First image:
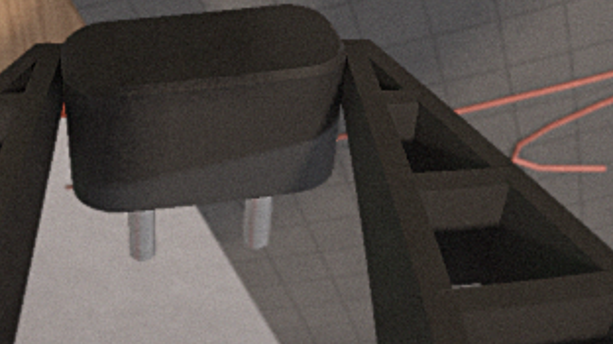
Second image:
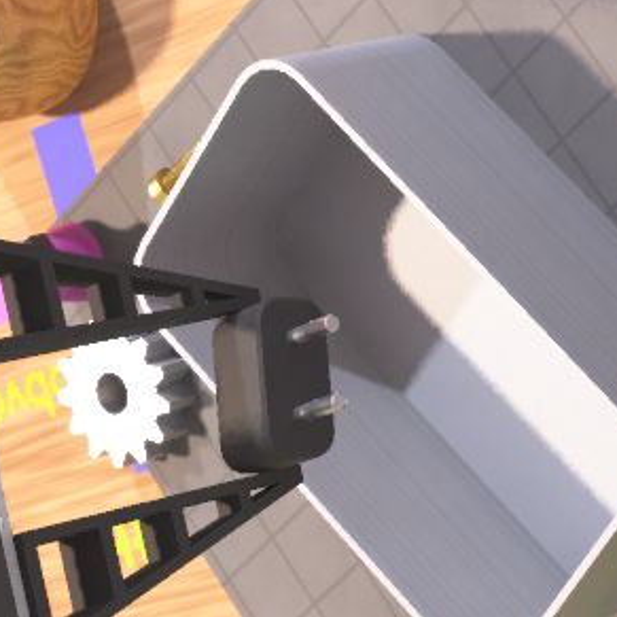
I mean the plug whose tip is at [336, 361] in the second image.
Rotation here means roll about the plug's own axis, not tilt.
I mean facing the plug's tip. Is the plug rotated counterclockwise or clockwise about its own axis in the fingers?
clockwise
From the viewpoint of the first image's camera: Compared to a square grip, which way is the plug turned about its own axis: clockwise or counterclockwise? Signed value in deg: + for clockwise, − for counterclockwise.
-10
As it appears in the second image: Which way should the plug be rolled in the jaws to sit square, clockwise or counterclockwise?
counterclockwise
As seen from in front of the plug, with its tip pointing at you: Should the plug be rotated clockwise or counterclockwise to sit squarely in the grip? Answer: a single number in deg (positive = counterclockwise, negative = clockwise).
10
